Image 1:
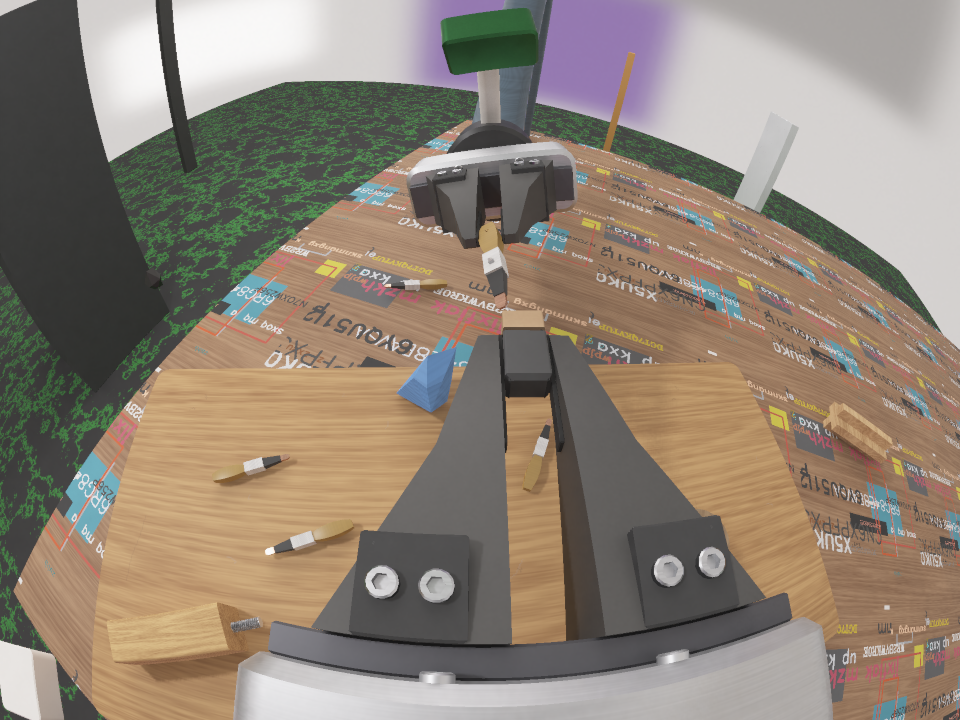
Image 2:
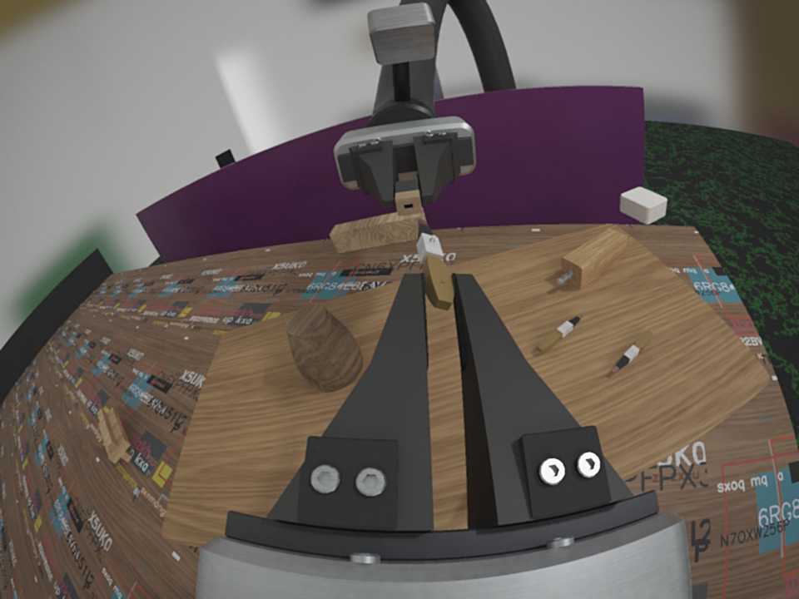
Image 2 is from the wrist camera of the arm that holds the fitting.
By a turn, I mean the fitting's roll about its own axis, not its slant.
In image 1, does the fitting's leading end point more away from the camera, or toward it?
Toward
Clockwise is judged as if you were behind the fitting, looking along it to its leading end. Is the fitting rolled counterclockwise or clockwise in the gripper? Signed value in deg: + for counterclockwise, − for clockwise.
-20
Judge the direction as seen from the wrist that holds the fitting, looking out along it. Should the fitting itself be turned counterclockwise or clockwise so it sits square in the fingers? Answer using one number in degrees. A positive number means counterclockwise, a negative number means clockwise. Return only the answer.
20
